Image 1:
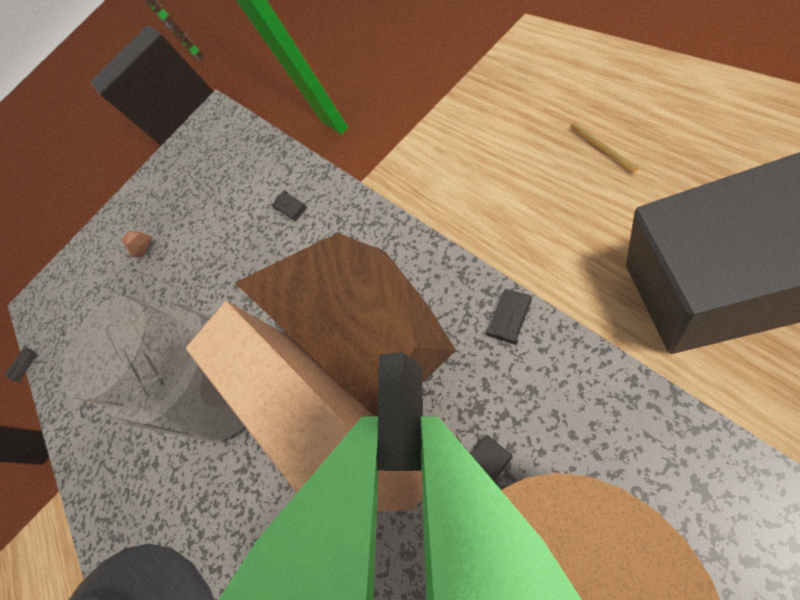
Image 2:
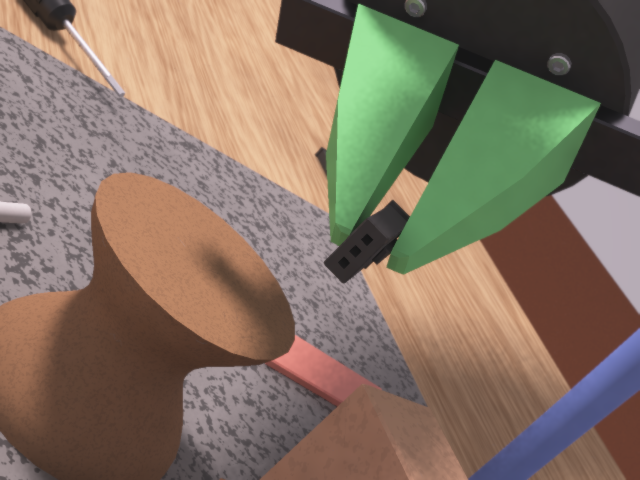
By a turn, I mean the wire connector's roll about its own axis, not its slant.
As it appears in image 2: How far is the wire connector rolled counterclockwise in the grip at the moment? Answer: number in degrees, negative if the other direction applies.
-22
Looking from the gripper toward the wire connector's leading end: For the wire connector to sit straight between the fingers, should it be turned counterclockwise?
no
